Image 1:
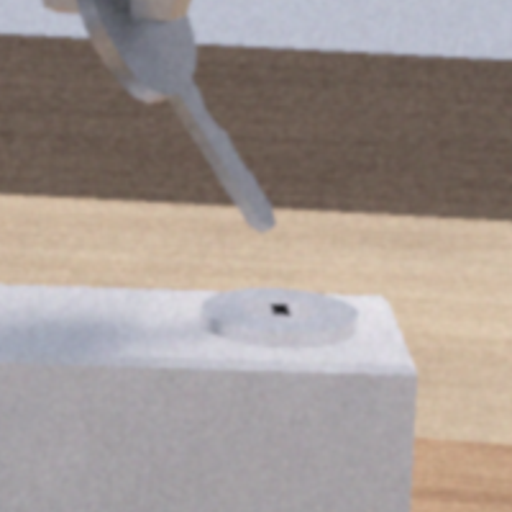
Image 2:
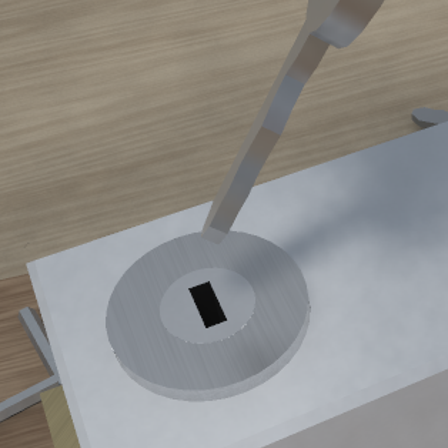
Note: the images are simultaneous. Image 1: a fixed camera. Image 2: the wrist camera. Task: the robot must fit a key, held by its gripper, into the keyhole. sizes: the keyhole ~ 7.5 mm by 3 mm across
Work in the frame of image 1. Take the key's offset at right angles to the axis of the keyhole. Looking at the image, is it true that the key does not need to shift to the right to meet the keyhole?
No
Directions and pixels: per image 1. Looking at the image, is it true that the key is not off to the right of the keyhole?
Yes
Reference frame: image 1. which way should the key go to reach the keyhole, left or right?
right
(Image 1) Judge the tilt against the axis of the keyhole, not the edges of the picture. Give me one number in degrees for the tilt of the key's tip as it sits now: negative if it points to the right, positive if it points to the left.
-34°
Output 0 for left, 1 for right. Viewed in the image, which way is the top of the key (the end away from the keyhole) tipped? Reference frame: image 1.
0
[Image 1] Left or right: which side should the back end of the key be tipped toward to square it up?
Right
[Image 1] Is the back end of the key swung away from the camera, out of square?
No
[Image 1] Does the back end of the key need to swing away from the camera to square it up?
Yes
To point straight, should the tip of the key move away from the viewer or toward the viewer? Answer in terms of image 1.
toward
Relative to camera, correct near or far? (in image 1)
Near
